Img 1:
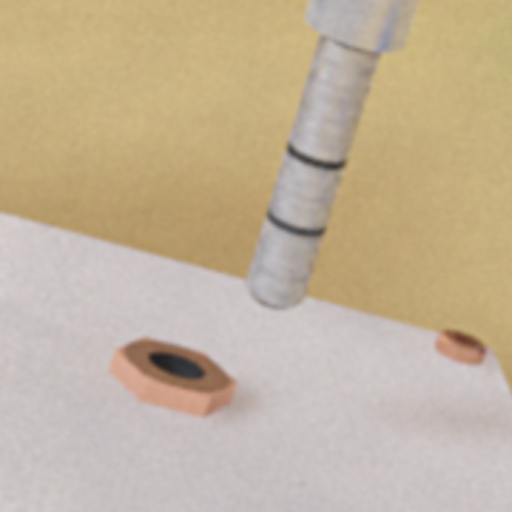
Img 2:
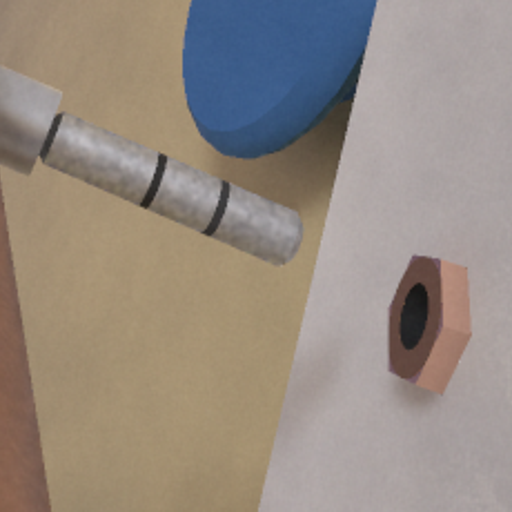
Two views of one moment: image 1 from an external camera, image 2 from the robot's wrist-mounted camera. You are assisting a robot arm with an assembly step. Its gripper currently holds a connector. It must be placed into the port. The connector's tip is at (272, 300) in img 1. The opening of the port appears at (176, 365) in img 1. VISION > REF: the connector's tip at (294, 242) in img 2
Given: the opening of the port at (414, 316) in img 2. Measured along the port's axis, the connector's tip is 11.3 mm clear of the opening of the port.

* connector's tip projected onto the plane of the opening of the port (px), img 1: (239, 394)
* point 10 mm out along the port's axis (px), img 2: (317, 282)
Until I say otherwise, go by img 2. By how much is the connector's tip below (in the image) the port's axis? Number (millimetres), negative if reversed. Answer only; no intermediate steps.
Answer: -3.2
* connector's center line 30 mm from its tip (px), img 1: (354, 30)
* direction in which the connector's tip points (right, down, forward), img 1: [-0.25, 0.79, 0.56]
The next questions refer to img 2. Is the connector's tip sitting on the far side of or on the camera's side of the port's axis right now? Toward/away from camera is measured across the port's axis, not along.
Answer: far side
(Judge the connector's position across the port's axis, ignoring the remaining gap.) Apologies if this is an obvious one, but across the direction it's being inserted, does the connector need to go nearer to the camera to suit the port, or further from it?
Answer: nearer
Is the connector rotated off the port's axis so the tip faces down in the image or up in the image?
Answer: down
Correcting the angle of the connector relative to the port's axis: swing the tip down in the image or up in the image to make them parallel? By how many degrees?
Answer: up, 4.6°
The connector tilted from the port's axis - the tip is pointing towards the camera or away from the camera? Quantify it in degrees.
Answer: away, 2.6°
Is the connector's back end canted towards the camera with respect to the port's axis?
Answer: yes
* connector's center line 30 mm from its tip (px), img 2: (45, 134)
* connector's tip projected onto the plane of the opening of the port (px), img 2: (395, 276)
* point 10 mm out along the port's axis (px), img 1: (204, 282)
